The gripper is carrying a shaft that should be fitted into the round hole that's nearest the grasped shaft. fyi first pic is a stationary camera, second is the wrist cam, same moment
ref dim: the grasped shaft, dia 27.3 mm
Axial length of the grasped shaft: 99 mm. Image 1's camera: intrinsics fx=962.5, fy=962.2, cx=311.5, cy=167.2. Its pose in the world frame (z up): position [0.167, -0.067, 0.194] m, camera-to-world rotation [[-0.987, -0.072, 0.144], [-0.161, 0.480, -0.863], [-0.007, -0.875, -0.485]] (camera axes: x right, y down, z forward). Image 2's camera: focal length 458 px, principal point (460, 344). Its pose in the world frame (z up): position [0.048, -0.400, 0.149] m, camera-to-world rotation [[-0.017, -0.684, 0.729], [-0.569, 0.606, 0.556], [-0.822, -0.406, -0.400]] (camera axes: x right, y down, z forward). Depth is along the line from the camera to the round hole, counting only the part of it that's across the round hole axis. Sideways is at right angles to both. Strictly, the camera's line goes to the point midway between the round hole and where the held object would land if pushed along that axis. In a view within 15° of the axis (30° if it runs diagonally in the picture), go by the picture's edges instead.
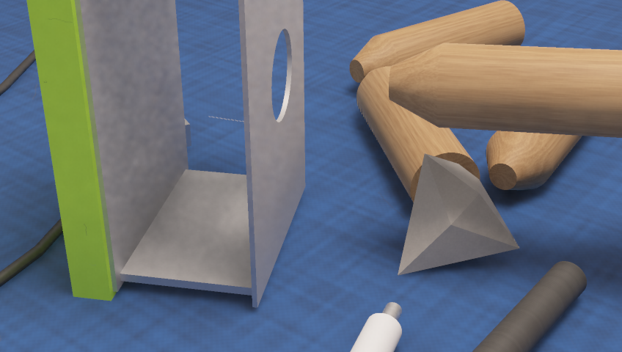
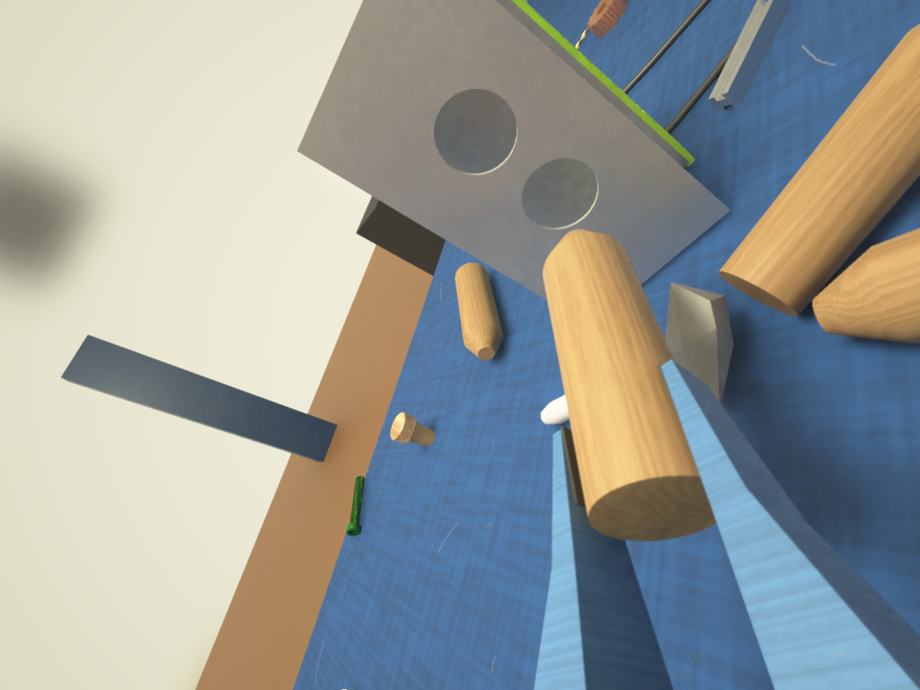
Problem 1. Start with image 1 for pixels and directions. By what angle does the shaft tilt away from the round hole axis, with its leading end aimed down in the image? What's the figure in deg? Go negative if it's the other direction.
1

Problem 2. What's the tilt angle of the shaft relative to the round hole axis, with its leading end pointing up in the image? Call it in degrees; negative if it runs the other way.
-1

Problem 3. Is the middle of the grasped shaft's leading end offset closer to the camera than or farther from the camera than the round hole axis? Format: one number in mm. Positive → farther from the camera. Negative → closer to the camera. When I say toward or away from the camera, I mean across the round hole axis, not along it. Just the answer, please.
0.5

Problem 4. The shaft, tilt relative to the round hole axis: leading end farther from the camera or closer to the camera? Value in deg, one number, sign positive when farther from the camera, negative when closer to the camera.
1
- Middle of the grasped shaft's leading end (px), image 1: (390, 82)
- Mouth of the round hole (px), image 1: (282, 75)
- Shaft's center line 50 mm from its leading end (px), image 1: (548, 90)
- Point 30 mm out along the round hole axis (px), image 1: (371, 82)
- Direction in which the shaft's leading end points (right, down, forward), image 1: [-0.98, -0.07, 0.18]
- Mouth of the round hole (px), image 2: (559, 196)
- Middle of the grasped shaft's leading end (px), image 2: (576, 243)
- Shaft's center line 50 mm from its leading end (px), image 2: (606, 340)
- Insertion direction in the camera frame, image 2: [0.00, -0.70, 0.71]
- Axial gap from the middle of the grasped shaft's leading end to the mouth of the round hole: 36.1 mm
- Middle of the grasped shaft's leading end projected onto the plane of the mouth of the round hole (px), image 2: (560, 195)
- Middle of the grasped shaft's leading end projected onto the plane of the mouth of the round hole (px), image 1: (282, 75)

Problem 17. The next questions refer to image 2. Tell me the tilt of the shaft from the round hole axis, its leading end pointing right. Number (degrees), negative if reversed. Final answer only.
1
